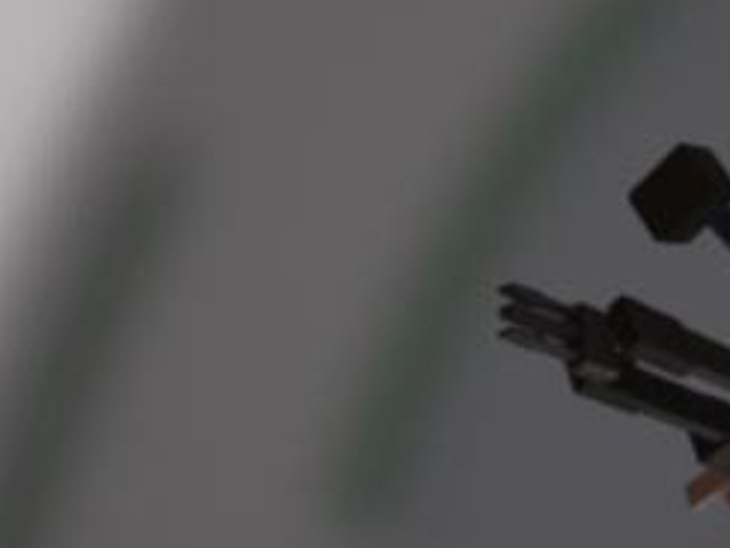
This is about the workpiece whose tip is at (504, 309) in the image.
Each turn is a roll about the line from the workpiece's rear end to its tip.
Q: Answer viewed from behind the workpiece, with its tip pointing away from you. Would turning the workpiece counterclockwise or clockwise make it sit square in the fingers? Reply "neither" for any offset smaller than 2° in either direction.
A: clockwise

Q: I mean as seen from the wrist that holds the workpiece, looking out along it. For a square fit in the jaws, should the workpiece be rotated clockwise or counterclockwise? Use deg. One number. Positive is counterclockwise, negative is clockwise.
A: -18.2

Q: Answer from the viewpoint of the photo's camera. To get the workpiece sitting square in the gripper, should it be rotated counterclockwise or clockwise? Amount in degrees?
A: counterclockwise, 18.2°

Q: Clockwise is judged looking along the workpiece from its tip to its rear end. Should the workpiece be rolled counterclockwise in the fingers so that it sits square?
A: yes
